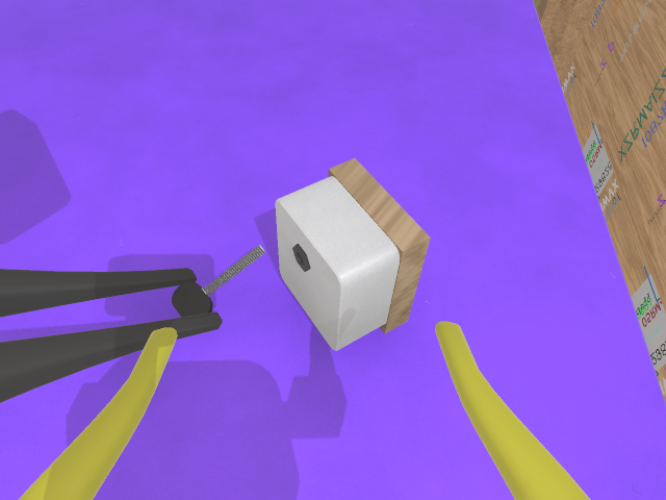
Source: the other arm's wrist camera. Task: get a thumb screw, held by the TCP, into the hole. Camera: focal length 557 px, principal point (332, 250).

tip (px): (262, 248)
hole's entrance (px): (299, 258)
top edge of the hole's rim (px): (296, 252)
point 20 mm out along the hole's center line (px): (252, 281)
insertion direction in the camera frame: [0.84, -0.41, 0.36]
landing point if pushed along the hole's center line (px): (268, 245)
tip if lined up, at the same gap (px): (293, 261)
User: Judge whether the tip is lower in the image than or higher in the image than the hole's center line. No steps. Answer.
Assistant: higher
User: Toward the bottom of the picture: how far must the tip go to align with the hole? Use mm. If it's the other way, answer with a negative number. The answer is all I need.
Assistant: +9.9
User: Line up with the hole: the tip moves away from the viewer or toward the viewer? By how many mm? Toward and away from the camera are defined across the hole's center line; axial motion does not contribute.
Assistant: 32.7 mm toward
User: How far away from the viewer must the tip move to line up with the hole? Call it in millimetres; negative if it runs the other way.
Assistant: -32.7
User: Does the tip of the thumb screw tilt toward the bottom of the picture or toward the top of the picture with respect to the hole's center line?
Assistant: up
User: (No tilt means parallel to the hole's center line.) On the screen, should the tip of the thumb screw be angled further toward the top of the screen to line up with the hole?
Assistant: No
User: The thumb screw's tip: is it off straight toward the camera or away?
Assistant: Toward, by 7°.
